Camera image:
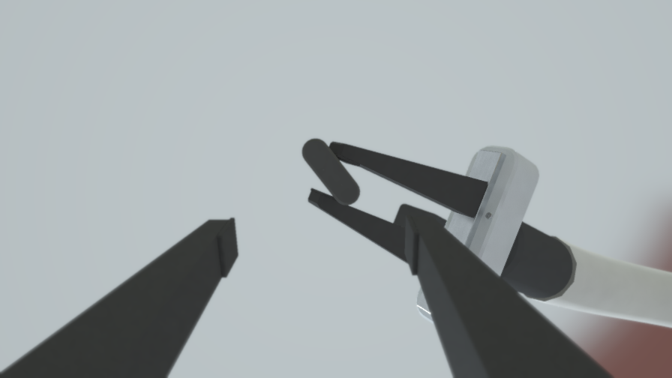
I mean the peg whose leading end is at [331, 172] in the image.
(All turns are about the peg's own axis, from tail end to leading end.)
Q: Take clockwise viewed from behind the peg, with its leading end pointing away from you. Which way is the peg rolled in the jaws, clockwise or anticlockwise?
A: Anticlockwise
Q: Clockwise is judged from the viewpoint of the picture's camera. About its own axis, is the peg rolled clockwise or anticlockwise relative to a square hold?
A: Clockwise
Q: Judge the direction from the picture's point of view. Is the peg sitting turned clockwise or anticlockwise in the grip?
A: Clockwise
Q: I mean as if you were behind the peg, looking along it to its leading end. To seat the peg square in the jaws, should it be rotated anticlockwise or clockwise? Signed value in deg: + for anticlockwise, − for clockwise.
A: -30
